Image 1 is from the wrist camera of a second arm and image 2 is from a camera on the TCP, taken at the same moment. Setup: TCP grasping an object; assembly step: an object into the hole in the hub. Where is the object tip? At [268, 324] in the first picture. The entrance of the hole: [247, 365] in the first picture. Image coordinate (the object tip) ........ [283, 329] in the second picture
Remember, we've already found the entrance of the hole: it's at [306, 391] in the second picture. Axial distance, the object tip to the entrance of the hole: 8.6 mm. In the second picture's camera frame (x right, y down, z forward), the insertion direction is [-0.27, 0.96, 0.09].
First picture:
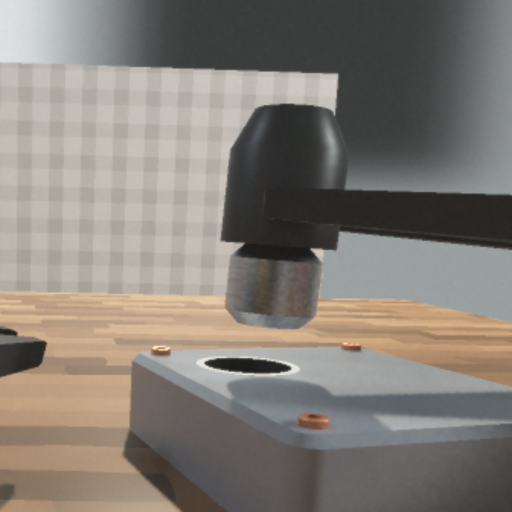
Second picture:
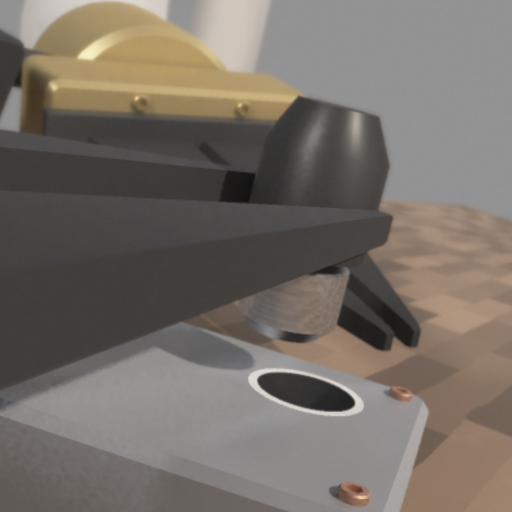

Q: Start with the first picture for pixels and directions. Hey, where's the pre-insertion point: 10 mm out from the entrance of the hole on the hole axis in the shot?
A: [250, 312]

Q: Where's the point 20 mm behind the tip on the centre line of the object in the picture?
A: [281, 211]

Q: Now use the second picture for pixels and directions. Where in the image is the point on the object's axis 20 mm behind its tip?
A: [313, 210]

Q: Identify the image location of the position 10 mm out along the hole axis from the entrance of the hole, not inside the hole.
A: [322, 332]

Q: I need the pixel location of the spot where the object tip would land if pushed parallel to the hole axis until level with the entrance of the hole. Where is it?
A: [270, 380]

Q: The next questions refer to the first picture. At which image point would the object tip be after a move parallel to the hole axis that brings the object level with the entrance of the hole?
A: [264, 371]

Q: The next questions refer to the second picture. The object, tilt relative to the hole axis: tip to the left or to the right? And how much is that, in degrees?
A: 1° right

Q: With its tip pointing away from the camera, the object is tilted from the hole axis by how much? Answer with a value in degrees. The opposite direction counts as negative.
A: 3

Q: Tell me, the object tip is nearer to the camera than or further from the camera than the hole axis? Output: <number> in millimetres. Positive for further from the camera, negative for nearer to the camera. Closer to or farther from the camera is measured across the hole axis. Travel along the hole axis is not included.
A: 1

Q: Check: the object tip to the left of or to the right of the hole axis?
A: left
